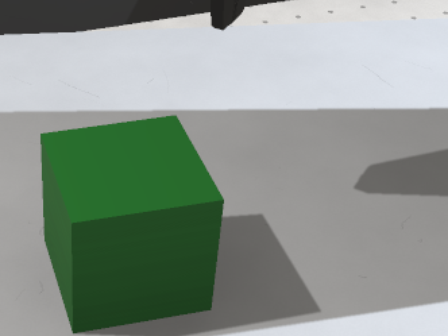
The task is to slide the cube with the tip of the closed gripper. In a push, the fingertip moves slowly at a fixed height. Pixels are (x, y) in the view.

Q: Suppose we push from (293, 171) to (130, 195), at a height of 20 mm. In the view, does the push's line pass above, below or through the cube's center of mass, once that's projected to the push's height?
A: Above it

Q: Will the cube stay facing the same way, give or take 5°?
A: No
